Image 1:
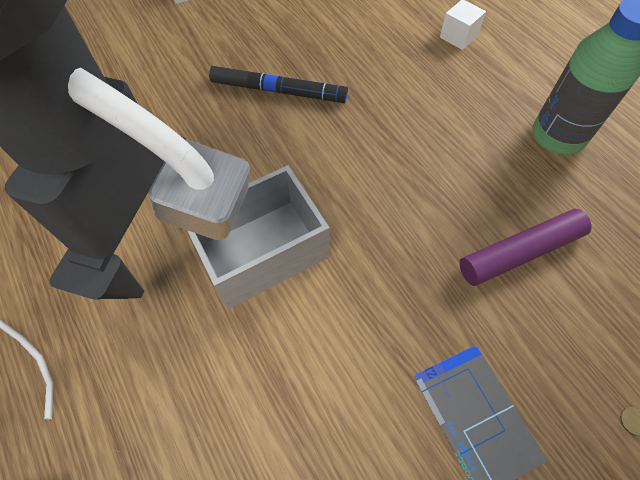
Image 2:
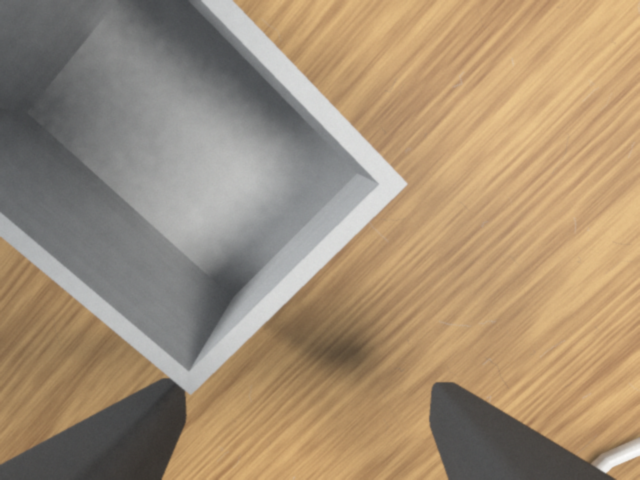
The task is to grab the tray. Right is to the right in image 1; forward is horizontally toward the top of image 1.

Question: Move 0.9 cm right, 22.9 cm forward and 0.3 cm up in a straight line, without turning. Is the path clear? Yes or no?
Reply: Yes
